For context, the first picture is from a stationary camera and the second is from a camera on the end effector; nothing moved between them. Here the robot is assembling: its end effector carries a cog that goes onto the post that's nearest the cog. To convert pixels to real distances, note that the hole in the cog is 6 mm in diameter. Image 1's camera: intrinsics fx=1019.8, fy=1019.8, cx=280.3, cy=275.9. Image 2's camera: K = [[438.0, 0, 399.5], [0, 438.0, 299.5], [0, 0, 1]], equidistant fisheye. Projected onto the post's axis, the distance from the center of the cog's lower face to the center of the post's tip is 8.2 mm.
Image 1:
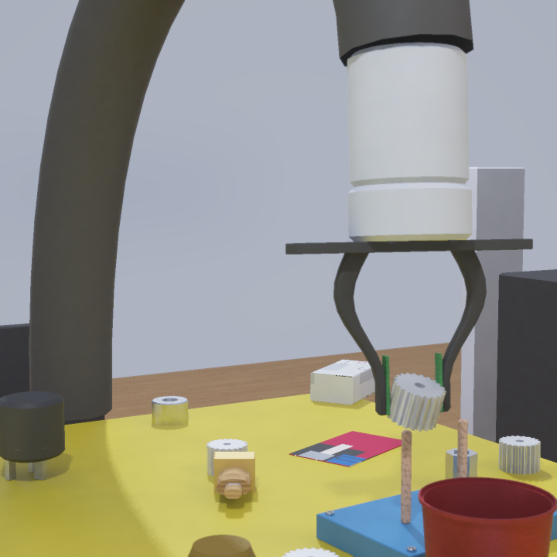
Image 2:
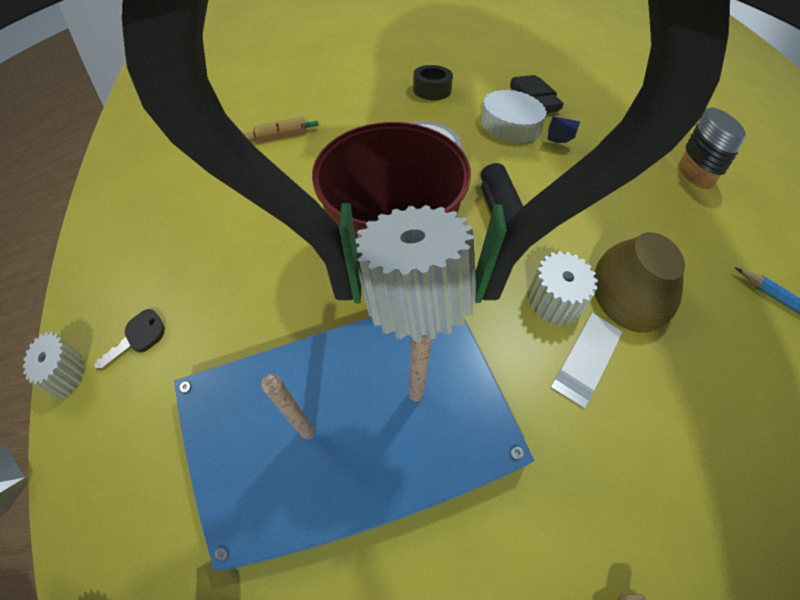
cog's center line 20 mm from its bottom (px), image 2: (412, 237)
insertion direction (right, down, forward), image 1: [0.00, 1.00, 0.10]
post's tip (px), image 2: (422, 331)
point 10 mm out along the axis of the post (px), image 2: (424, 313)
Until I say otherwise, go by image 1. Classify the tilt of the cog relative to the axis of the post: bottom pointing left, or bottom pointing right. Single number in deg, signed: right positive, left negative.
-13.3
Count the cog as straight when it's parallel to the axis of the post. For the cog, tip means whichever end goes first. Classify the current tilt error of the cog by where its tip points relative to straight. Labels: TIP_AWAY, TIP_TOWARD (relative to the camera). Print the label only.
TIP_AWAY
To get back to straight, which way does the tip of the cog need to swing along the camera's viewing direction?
Toward the camera
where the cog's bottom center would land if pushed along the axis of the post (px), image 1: (410, 432)
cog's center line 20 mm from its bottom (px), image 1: (419, 385)
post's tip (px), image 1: (406, 430)
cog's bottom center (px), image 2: (421, 300)
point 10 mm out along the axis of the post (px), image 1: (406, 412)
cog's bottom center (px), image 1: (410, 418)
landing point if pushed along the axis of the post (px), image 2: (420, 316)
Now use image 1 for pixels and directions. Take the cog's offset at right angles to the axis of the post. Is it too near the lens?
Yes
